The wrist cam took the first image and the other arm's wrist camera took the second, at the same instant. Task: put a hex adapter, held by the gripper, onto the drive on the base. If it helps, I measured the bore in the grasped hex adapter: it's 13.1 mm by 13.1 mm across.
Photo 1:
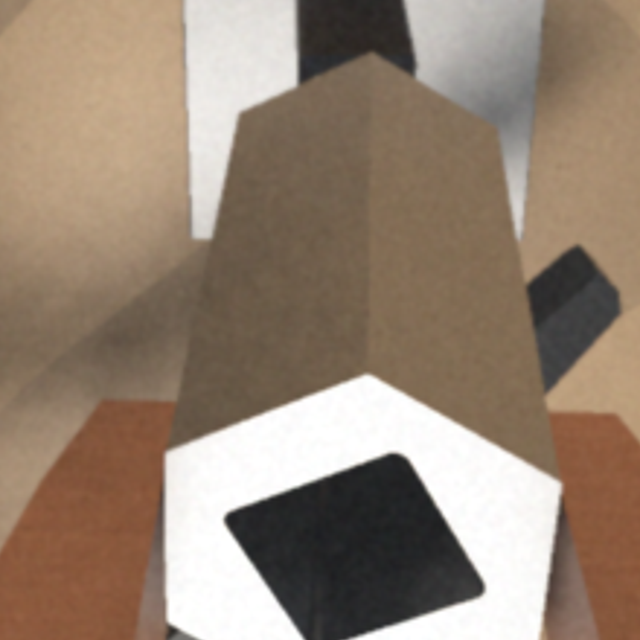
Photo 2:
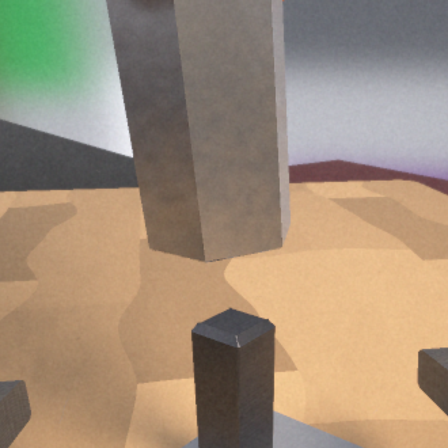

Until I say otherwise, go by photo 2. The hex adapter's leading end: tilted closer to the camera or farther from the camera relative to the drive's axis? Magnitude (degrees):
1° farther

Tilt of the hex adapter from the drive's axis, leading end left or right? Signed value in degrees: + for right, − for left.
4

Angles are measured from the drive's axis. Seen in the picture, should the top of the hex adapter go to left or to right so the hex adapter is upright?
right

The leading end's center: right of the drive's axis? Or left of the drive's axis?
left

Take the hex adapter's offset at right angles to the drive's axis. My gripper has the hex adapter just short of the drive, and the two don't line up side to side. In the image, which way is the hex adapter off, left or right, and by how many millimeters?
Left, 1.6 mm

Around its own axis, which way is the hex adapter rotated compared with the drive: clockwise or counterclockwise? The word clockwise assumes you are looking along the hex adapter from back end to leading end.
counterclockwise

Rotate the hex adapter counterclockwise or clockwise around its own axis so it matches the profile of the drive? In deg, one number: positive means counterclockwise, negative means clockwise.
-28

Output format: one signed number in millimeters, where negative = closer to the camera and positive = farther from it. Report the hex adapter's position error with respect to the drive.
1.0

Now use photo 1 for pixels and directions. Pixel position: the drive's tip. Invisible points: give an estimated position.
[356, 114]

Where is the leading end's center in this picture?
[362, 183]

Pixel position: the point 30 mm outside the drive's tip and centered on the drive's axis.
[373, 283]

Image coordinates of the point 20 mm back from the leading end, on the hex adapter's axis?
[360, 306]

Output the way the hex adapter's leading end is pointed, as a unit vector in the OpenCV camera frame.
[0.08, -0.40, 0.91]

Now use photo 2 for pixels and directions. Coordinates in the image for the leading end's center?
[222, 237]

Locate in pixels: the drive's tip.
[233, 320]

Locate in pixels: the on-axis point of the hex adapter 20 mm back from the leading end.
[211, 121]

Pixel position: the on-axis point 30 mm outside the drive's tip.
[230, 163]

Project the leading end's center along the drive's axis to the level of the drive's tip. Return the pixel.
[225, 319]

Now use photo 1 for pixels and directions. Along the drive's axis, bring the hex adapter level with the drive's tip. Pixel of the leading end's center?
[354, 99]
